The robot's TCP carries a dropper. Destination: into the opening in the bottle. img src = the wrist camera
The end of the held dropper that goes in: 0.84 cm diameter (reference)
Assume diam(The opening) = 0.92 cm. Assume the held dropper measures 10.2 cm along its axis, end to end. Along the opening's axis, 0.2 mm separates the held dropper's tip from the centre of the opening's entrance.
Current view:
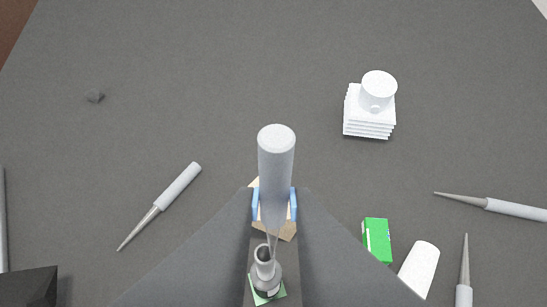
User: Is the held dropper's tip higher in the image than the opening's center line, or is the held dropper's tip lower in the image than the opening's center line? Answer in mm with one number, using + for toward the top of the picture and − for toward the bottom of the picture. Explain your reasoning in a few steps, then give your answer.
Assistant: Leading end at (271, 256), opening at (264, 253)
Gap along the axis ≈ 0.2 mm
Pushed straight in, it lands at (271, 257)
Its miss has a component of 3.2 px toward the bottom of the picture
Scale that way ≈ 1.82 px/mm
Offset = 3.2 / 1.82 = 1.8 mm
Answer: -1.8
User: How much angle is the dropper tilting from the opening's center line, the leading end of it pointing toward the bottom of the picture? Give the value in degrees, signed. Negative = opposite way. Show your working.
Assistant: Leading end at (271, 256)
50 mm back along its center line: (273, 215)
If it were straight, that would be at (271, 228)
The difference has a component of 13.1 px toward the top of the picture
At about 2.24 px/mm, that's 13.1 / 2.24 = 5.8 mm
Its rear end leans asin(5.8 / 50) = 7° that way, so its leading end points toward the bottom of the picture
Answer: 7
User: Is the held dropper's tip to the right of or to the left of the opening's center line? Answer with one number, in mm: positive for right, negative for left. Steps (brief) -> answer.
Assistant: Leading end at (271, 256), opening at (264, 253)
Gap along the axis ≈ 0.2 mm
Pushed straight in, it lands at (271, 257)
Its miss has a component of 7.4 px right
Scale that way ≈ 1.79 px/mm
Offset = 7.4 / 1.79 = 4.1 mm
Answer: 4.1
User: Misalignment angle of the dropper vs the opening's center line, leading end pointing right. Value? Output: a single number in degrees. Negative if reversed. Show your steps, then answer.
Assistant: Leading end at (271, 256)
50 mm back along its center line: (273, 215)
If it were straight, that would be at (271, 228)
The difference has a component of 1.6 px right
At about 2.33 px/mm, that's 1.6 / 2.33 = 0.7 mm
Its rear end leans asin(0.7 / 50) = 1° that way, so its leading end points left
Answer: -1
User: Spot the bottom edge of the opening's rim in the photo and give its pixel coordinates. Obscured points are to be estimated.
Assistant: (264, 262)
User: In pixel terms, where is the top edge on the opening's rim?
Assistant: (264, 245)
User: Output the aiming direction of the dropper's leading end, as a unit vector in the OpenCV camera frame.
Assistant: [-0.03, 0.62, 0.79]
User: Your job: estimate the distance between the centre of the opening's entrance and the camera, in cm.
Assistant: 18.9 cm
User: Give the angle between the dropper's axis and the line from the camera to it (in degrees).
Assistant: 20°
